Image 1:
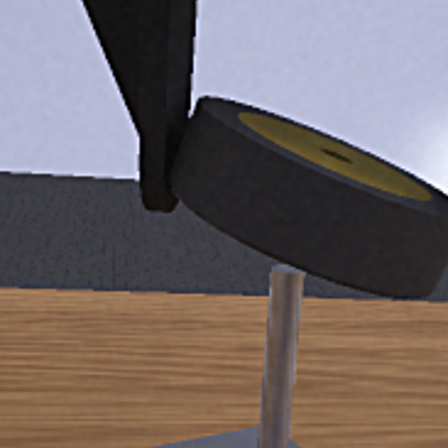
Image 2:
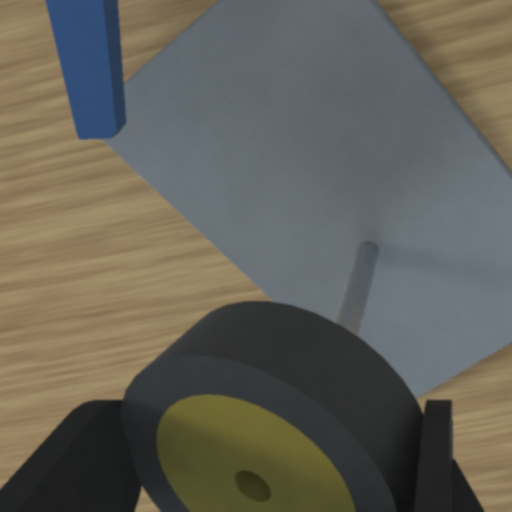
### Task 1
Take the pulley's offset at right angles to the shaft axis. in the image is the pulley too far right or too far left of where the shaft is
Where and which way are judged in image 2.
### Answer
too far left
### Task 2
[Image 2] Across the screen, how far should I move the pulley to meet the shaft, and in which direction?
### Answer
3 mm to the right
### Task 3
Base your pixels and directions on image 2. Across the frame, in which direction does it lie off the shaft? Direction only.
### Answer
left
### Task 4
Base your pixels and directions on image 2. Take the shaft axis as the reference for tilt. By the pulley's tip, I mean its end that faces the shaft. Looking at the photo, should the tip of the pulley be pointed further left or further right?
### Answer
It should be pointed further left.
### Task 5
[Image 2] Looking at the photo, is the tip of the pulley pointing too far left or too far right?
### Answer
It's pointing too far right.
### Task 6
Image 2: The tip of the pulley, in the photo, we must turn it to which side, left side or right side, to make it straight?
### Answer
left
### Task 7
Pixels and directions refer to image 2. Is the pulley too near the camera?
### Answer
Yes
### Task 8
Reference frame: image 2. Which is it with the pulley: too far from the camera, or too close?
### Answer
Too close to the camera, 3 mm.
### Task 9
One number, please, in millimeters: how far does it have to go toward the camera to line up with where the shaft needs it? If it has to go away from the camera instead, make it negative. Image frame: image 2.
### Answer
-3 mm
